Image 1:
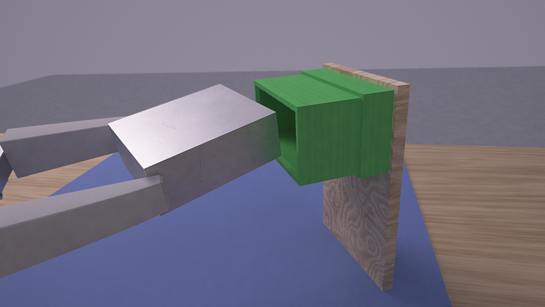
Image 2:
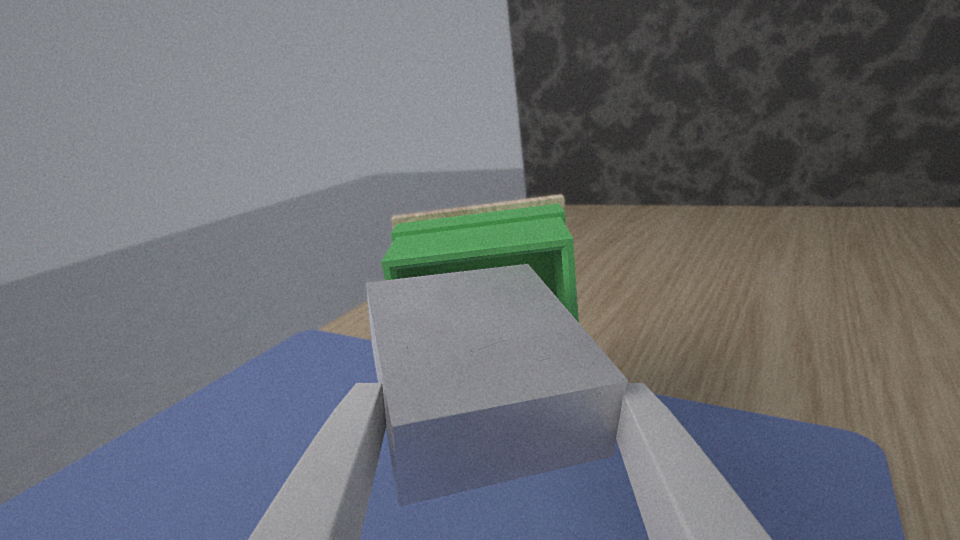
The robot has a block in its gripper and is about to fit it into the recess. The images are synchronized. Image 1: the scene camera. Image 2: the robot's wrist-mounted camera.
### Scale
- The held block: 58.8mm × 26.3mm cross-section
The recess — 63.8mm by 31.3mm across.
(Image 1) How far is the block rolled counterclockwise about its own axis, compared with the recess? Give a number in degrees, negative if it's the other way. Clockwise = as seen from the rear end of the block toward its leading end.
-7.4

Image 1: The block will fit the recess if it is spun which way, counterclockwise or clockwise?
counterclockwise

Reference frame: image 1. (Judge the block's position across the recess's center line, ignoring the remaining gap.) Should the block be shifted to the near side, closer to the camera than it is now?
Yes

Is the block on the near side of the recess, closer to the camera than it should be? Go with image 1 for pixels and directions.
No

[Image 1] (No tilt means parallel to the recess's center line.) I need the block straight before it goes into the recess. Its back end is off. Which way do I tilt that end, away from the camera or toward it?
Away from the camera.

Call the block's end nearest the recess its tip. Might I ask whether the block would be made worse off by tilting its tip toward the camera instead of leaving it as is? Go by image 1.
No

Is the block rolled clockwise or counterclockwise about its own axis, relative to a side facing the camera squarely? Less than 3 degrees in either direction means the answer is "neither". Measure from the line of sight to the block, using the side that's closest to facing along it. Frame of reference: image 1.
clockwise

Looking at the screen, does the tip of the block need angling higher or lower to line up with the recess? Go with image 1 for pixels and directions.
Lower

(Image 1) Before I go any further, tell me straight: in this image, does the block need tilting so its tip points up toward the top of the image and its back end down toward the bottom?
No
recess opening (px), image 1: (273, 126)
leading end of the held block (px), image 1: (248, 117)
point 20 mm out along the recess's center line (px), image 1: (239, 132)
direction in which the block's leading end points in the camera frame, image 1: [0.81, -0.39, 0.44]
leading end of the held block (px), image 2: (450, 304)
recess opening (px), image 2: (483, 299)
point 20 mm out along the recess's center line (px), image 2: (482, 321)
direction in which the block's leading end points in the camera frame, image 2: [-0.28, -0.43, 0.86]
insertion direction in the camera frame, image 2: [0.01, -0.34, 0.94]
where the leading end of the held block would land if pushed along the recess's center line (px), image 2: (452, 292)
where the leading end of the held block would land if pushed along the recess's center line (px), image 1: (267, 114)

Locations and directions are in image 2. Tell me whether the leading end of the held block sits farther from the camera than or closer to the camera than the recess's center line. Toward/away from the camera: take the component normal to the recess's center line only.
closer

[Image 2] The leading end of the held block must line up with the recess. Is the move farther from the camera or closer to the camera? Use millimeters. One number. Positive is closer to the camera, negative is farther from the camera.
-1.6
